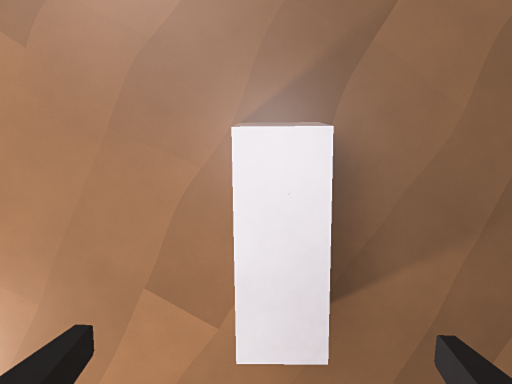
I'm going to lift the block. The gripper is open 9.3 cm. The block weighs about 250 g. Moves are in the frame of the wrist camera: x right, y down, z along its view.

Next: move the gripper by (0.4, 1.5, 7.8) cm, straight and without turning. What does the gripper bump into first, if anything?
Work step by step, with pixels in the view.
Path of the gripper's tip: (262, 343) to (269, 317)
Height above the table: 13.6 cm to 6.3 cm
Nothing is in the way.
Answer: Nothing
